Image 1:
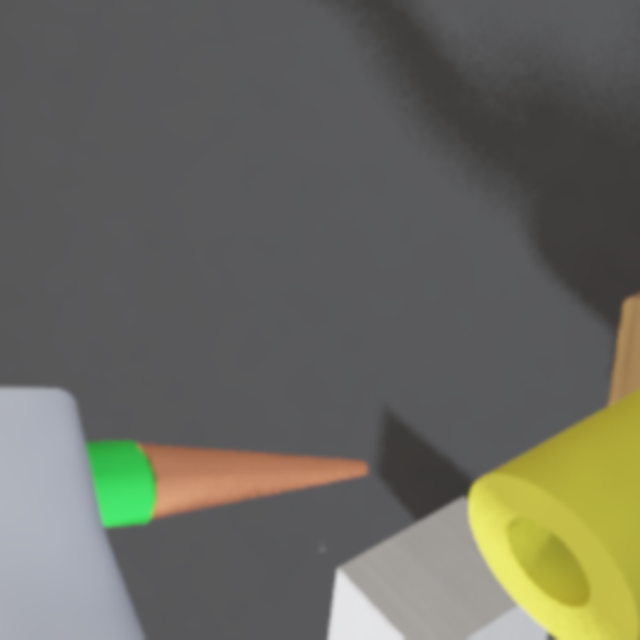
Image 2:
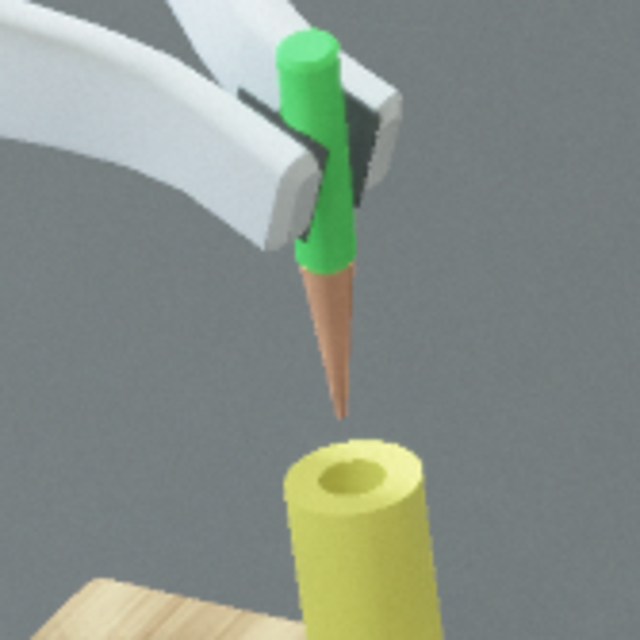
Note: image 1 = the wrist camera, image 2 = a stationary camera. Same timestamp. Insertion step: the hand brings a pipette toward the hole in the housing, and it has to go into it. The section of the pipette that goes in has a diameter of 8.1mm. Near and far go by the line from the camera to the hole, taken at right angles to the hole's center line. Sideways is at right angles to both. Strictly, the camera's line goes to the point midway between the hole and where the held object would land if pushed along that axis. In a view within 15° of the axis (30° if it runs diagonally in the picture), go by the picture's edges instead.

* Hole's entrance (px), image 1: (546, 561)
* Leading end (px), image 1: (363, 467)
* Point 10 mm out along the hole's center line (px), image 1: (498, 592)
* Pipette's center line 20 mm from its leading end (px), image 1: (234, 475)
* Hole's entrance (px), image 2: (352, 477)
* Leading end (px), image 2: (341, 414)
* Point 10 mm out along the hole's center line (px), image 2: (345, 422)
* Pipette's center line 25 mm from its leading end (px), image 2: (330, 297)
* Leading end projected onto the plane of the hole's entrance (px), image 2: (359, 544)
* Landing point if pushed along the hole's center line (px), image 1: (479, 406)
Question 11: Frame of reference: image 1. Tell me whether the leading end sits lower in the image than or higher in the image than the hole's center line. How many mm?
18 mm higher
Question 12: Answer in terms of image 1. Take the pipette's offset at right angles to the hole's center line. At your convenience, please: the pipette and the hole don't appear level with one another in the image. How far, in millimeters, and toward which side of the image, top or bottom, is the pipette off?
Toward the top, 18 mm
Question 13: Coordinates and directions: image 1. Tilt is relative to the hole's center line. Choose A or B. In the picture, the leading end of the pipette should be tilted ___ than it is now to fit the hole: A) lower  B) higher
B
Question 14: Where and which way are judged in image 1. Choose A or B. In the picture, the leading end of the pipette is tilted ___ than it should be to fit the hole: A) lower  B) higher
A
